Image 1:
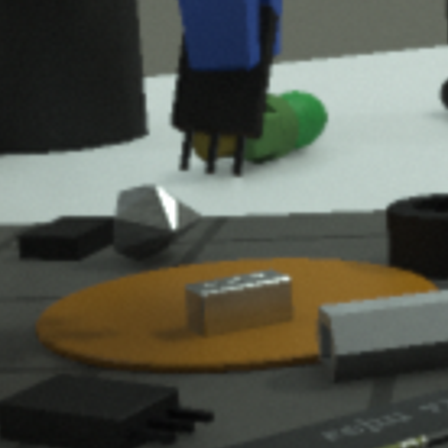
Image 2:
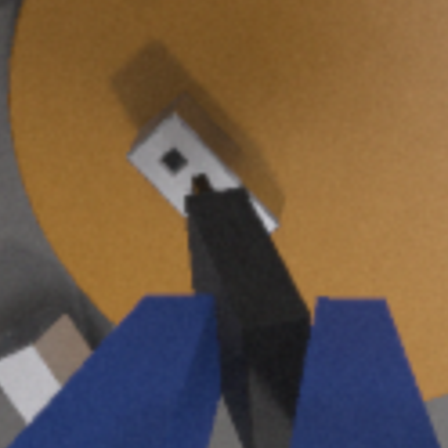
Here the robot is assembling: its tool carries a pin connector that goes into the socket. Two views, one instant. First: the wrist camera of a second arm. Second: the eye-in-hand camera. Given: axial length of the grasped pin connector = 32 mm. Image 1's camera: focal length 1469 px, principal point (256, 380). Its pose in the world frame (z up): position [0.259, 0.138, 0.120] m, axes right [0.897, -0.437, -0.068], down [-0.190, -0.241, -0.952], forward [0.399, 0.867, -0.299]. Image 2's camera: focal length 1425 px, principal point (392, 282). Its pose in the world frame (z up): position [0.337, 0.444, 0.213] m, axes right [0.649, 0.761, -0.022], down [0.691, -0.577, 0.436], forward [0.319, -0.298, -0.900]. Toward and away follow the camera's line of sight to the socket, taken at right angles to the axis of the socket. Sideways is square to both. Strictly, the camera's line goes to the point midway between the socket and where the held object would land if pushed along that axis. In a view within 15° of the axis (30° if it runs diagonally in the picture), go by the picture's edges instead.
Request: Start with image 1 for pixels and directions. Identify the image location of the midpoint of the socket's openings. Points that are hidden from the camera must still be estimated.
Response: (237, 280)
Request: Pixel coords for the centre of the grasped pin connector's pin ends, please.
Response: (209, 173)
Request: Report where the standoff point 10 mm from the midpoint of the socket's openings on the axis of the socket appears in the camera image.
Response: (233, 228)
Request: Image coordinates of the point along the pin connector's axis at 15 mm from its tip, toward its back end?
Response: (221, 93)
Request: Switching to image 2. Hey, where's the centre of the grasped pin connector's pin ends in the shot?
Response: (202, 222)
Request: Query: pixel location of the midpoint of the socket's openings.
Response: (203, 191)
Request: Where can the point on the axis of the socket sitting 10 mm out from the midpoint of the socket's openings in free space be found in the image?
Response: (190, 225)
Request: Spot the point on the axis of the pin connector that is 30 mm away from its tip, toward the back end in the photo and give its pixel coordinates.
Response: (276, 386)
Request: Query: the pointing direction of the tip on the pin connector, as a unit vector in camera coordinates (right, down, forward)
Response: [-0.32, -0.52, 0.79]
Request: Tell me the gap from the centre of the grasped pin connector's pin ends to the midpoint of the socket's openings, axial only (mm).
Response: 20.0 mm
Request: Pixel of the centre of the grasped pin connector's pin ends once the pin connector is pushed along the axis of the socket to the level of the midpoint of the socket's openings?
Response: (226, 155)
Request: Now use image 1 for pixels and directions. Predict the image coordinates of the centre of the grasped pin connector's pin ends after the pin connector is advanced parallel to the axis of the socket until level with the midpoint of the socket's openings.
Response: (218, 276)
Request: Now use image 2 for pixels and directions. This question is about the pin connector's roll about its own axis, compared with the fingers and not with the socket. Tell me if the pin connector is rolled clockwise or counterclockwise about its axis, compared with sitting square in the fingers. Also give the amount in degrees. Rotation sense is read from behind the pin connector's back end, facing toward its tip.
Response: counterclockwise, 0.6°
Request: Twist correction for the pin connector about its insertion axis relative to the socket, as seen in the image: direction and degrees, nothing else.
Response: counterclockwise 39.2°
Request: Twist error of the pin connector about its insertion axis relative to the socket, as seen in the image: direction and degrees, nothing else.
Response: clockwise 39.2°
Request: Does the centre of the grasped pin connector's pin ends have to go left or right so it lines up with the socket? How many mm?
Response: left, 1.1 mm
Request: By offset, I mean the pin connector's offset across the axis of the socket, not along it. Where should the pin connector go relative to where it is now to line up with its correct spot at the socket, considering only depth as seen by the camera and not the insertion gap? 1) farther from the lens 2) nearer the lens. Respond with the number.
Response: 1
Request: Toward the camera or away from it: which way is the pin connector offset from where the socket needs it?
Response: Toward
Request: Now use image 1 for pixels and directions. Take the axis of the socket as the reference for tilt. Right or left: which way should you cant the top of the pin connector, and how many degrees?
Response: Left, 12.4 degrees
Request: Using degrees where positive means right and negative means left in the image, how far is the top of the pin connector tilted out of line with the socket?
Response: 12.4°
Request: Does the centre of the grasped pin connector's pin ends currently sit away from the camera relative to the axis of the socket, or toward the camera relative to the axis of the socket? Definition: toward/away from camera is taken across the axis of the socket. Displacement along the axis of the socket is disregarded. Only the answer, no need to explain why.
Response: away
